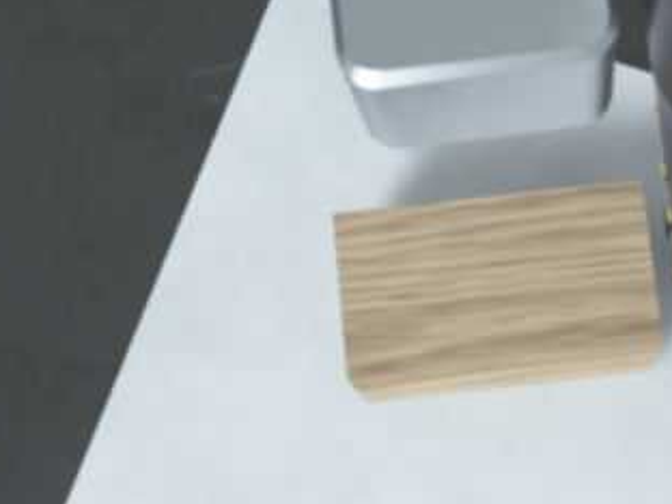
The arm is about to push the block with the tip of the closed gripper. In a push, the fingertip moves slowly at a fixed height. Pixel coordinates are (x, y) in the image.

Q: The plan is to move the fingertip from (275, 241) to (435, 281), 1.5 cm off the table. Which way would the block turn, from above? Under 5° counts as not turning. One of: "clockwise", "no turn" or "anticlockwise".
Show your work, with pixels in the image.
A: In the image, it goes mostly right.
The center of mass is at (499, 295).
The push's line passes through the center of mass.
Pushing right, through the center of mass, slides it with almost no turn.
Answer: no turn
